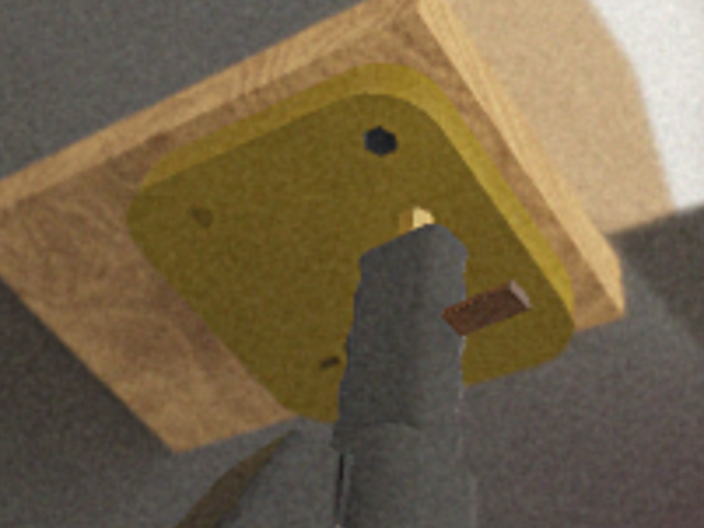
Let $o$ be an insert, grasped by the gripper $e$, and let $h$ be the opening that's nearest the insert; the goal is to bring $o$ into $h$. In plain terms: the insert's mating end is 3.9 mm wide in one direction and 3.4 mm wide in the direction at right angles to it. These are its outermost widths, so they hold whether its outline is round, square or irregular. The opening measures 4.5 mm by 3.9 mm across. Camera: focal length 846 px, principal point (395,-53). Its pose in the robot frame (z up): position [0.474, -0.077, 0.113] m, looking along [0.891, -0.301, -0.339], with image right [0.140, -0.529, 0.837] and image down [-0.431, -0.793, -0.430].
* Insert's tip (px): (416,219)
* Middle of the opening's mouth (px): (380,141)
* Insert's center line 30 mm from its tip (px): (387,516)
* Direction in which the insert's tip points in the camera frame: [0.10, -0.48, 0.87]
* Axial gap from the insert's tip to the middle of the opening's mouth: 7.7 mm
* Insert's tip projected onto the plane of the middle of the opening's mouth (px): (424,171)
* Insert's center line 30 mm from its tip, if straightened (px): (370,502)
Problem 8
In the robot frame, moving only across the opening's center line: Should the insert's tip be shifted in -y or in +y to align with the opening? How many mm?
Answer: +y, 6.0 mm
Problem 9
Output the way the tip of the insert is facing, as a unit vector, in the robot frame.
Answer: [1.00, 0.07, -0.01]
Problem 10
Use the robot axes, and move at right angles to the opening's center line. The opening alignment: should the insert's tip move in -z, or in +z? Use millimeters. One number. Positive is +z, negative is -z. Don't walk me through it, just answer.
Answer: -2.4
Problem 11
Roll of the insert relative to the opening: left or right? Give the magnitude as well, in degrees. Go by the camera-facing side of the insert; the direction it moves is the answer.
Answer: Hard to tell from this view: probably between 32° left and 1° left. A closer look or another angle would help.
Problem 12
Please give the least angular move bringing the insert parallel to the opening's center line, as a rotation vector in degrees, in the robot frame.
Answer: [0, 0, -4]
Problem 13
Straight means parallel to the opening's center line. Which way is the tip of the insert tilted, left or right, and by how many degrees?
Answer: Left, 3 degrees
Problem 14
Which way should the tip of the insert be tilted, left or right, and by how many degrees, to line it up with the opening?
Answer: Right, 3 degrees
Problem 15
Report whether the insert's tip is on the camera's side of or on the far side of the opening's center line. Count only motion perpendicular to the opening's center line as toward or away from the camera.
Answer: Far side
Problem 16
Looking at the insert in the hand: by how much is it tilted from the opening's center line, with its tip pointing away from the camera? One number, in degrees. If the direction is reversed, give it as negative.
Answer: -3
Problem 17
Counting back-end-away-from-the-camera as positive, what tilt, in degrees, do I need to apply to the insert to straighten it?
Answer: -3 degrees
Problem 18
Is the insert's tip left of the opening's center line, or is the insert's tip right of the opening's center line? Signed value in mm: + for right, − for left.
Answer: +5.7
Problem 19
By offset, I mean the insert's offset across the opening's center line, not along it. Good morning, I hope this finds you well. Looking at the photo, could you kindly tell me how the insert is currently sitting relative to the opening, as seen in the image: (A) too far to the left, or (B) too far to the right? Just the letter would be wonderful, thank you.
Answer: B
